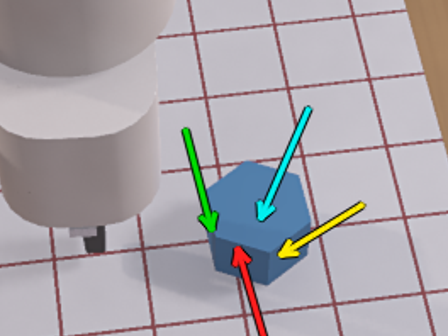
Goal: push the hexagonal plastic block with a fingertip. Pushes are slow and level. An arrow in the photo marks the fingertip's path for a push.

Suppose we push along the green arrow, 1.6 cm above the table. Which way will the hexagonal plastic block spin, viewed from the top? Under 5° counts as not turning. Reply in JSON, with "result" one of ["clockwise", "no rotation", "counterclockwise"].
{"result": "counterclockwise"}
